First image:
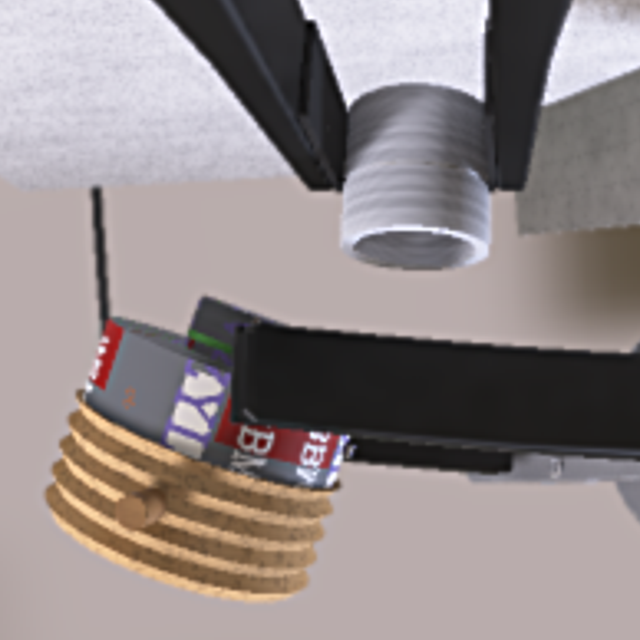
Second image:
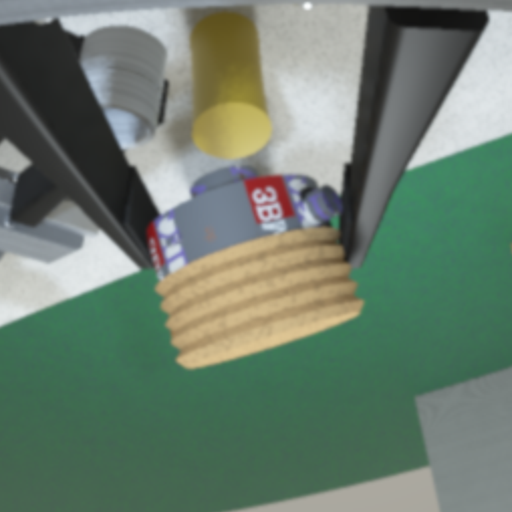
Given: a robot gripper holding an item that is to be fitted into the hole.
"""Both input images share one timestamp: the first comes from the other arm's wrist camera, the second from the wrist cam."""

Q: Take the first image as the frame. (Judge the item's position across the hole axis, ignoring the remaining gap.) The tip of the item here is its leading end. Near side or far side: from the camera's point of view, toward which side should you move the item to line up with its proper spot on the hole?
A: Near side

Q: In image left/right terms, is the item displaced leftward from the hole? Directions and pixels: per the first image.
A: Yes

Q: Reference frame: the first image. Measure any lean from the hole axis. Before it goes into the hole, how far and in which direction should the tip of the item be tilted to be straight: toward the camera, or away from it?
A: 14° away from the camera

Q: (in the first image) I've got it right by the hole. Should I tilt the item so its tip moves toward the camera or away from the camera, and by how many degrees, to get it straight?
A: Tip away from the camera, 14°

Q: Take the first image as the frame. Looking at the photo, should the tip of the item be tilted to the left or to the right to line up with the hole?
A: To the left.

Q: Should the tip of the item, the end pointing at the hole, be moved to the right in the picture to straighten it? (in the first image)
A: No

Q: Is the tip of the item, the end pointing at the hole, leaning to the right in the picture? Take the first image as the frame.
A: Yes
